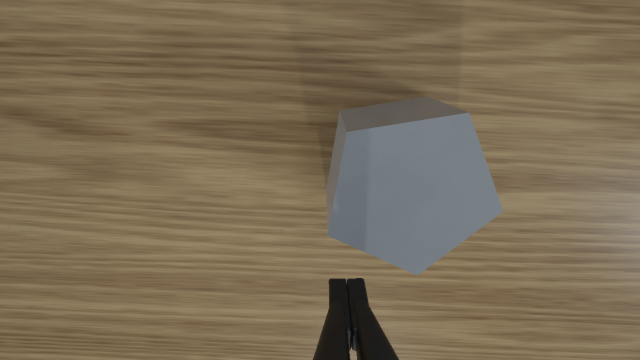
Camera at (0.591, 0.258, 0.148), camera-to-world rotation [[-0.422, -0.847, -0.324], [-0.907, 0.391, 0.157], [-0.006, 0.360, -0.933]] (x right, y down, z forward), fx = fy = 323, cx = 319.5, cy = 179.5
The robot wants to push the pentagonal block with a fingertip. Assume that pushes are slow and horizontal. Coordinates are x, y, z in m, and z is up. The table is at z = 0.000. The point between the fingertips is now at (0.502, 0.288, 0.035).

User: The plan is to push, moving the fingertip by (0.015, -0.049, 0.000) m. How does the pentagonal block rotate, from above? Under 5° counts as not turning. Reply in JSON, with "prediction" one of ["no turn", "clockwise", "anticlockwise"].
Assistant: {"prediction": "anticlockwise"}

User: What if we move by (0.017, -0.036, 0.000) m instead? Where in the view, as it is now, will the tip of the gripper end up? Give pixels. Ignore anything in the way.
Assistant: (413, 224)
